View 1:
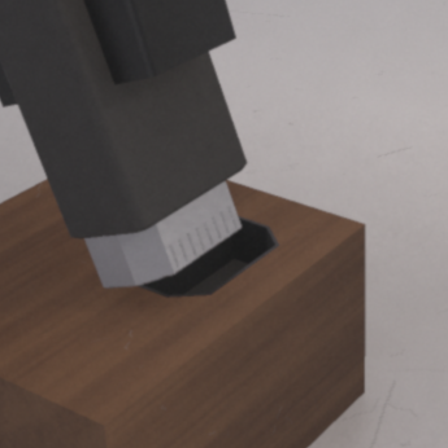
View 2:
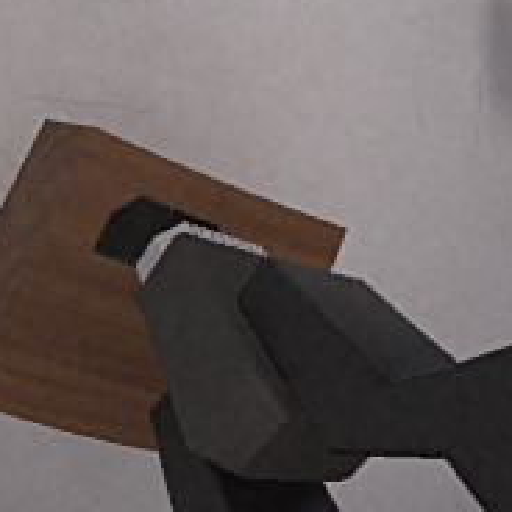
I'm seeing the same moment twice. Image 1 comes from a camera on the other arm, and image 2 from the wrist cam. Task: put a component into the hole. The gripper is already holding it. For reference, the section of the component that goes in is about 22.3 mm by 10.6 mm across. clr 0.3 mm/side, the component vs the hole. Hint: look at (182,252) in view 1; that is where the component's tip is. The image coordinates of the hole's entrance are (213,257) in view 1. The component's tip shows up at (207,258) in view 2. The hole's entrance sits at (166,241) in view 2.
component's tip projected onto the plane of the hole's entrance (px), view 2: (196,253)
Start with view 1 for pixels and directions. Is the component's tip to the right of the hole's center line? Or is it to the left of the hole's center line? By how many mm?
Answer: 4.4 mm left
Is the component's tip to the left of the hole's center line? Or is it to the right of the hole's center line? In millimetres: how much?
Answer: 4.4 mm left
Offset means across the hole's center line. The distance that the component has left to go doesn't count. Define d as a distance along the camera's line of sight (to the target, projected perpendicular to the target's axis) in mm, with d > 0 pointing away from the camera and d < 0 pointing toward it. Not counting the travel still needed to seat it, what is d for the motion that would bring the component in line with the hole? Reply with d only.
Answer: 4.6
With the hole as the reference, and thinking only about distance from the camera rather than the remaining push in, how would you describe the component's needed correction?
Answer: Further from the camera
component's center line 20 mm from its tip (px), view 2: (245,325)
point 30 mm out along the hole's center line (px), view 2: (260,281)
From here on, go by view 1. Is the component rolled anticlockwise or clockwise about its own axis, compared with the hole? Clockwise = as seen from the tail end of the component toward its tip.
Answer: anticlockwise
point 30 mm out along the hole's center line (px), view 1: (200,72)
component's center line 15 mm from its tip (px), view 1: (146,156)
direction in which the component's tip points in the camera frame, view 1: [0.28, 0.92, 0.28]
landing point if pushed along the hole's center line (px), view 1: (184,276)
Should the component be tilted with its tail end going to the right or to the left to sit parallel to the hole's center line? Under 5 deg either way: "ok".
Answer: right
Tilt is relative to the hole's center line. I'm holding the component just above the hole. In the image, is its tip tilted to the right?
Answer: Yes
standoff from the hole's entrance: 4.0 mm
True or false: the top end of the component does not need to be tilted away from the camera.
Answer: True
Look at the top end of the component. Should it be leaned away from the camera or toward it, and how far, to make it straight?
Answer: Toward the camera, 15 degrees
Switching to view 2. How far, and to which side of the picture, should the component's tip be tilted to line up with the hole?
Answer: 10° to the left
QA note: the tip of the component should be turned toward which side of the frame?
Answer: Left
